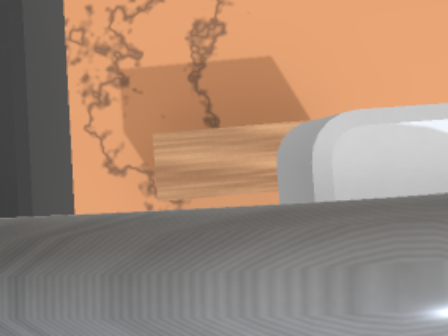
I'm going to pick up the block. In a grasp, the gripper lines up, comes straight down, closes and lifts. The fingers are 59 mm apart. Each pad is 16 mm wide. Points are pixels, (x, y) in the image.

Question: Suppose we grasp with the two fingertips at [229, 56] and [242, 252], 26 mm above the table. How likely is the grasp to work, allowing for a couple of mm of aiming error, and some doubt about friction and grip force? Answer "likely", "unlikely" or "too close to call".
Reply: too close to call
